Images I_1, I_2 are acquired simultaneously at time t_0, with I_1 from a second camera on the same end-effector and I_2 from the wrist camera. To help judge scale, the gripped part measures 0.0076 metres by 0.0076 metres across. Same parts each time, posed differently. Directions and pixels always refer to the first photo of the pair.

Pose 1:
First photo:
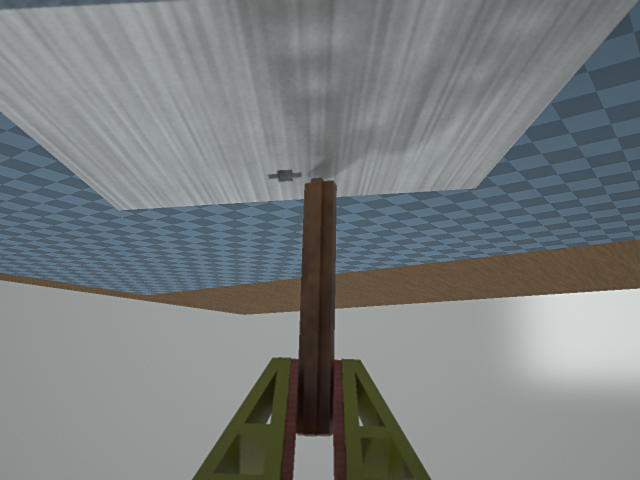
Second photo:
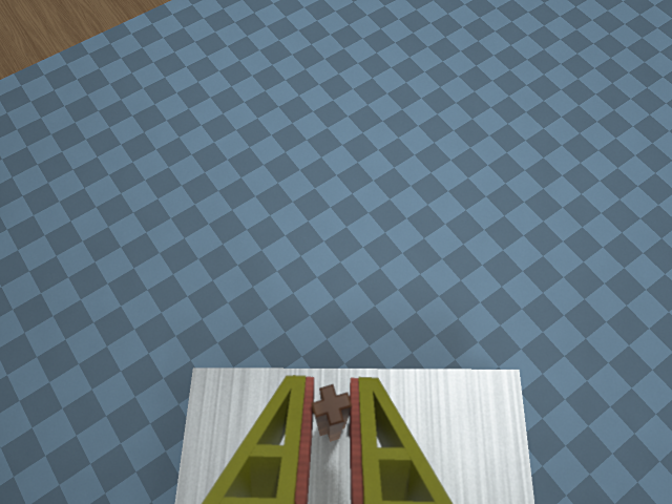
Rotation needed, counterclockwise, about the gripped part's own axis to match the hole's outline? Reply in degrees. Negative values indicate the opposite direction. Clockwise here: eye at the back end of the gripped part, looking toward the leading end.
-18
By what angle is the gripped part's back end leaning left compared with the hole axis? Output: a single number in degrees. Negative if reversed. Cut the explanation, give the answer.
5
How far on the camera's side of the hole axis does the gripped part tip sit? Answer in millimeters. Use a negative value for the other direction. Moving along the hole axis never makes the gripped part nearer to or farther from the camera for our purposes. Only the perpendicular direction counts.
0
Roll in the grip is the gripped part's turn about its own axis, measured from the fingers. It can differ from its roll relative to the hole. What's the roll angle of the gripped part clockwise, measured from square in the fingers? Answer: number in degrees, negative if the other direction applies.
-18
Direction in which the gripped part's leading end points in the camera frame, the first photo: [0.02, -0.95, 0.30]

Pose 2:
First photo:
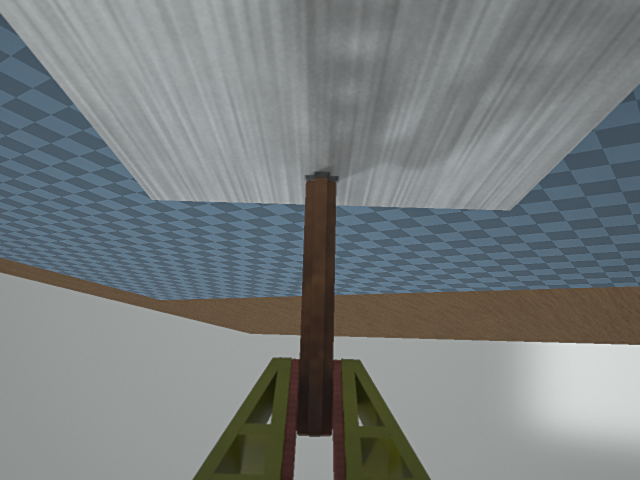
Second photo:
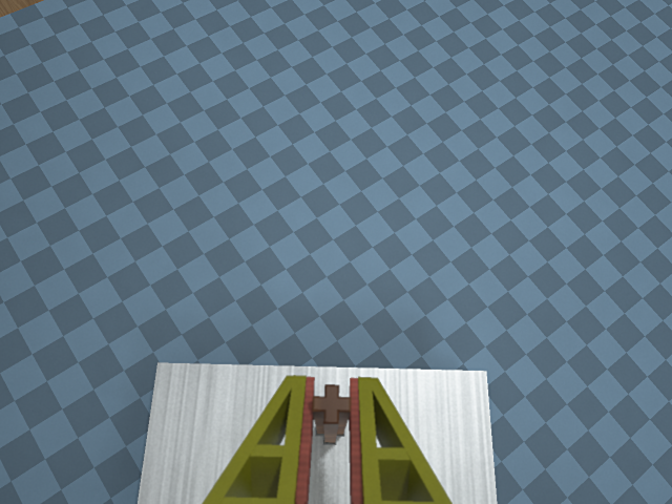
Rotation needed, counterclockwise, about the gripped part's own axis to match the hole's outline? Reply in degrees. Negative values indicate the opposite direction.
0
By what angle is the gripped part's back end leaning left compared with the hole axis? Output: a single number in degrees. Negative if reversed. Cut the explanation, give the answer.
0
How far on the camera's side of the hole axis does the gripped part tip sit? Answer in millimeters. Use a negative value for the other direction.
0
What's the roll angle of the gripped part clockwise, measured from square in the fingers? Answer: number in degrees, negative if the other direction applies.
0
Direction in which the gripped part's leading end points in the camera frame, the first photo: [0.02, -0.96, 0.29]

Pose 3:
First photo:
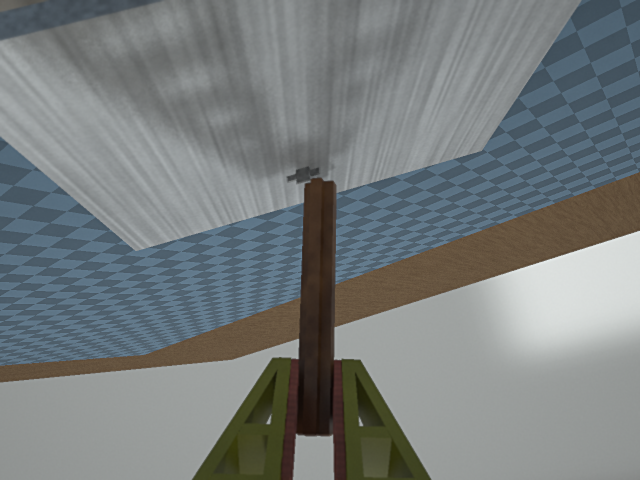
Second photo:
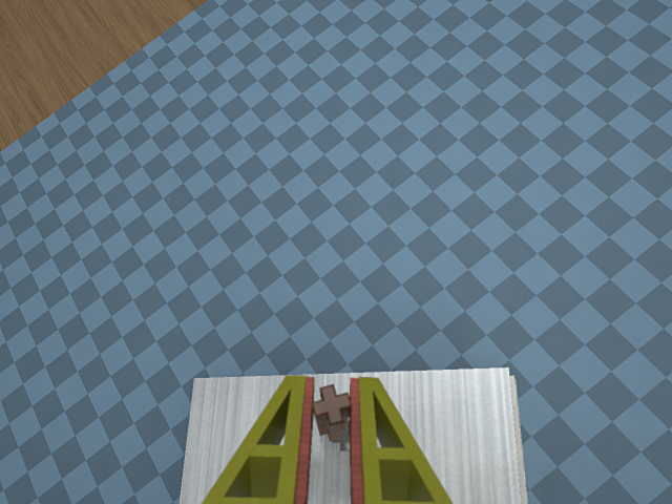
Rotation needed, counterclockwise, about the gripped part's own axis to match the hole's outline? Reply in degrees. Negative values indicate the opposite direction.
-17
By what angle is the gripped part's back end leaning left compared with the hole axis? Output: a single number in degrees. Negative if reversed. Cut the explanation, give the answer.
19
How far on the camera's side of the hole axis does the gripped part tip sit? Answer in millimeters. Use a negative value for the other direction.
-3
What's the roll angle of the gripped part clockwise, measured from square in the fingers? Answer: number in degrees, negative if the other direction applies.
-17
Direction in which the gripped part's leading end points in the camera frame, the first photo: [0.02, -0.95, 0.30]

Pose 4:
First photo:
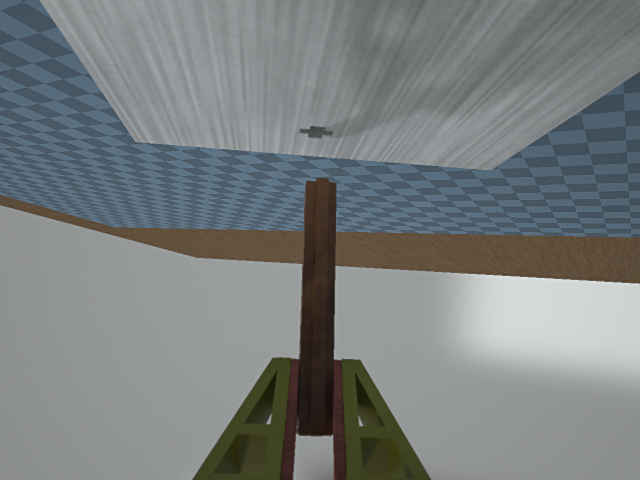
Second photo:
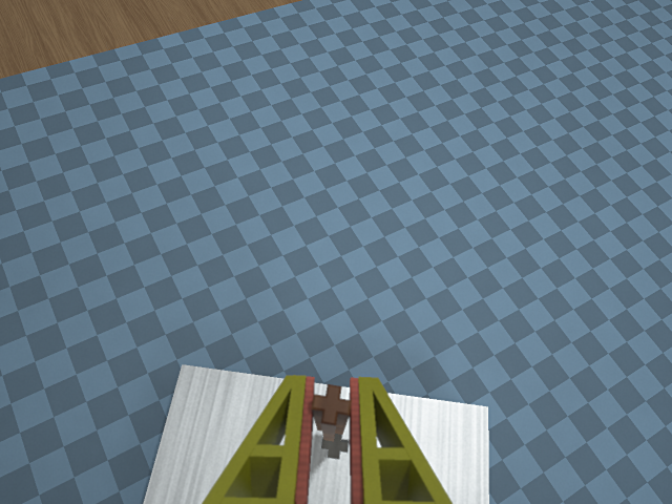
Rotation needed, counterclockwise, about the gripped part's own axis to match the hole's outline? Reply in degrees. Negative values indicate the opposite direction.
2
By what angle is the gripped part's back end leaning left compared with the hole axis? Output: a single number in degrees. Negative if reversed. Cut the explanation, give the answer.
-1
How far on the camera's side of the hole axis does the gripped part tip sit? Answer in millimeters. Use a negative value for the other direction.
-2
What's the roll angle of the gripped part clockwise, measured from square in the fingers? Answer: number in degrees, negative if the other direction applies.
8
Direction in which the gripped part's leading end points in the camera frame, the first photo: [0.02, -0.95, 0.30]

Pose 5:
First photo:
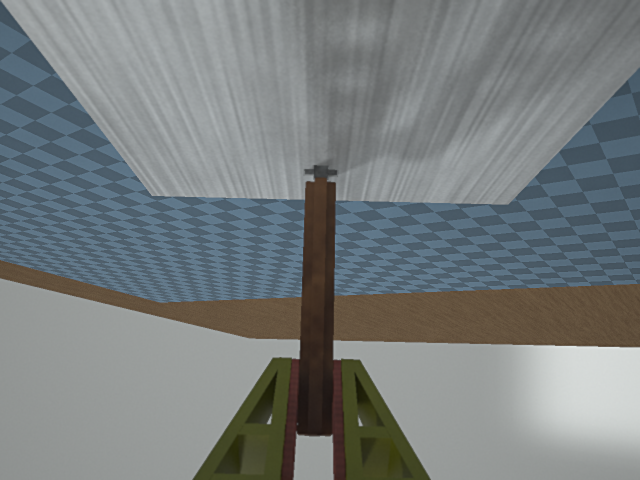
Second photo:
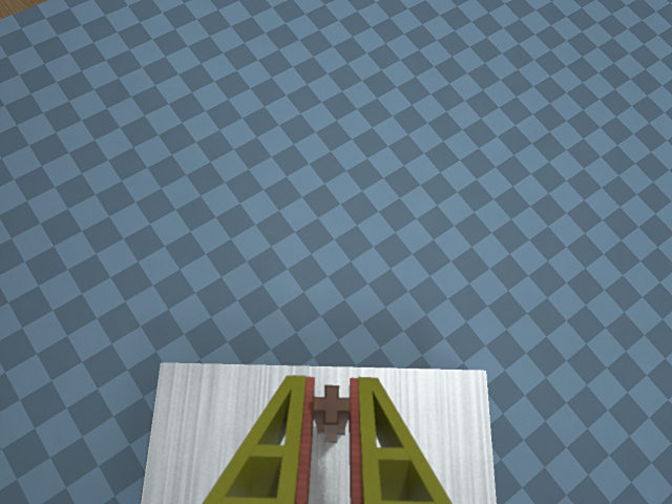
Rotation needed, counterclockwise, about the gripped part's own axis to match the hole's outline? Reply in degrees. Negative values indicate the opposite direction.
0
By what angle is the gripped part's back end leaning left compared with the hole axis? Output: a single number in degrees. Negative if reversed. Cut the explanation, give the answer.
0
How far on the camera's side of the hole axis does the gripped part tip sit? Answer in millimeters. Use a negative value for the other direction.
0
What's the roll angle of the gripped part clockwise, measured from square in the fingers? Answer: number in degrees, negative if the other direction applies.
0
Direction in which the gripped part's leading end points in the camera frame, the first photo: [0.02, -0.95, 0.30]
